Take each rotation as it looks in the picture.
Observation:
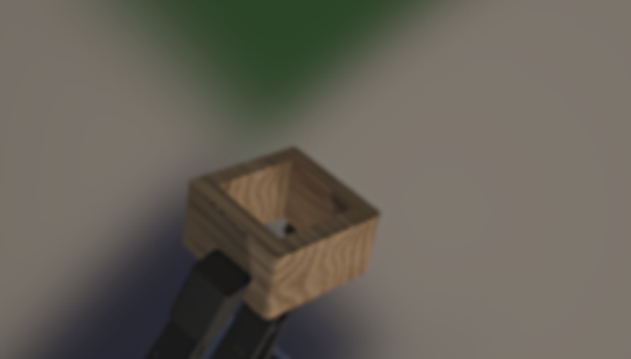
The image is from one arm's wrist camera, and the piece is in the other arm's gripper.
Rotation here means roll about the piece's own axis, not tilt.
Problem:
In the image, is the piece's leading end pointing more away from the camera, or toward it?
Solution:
toward
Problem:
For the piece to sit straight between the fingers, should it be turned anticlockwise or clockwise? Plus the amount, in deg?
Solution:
anticlockwise, 15°
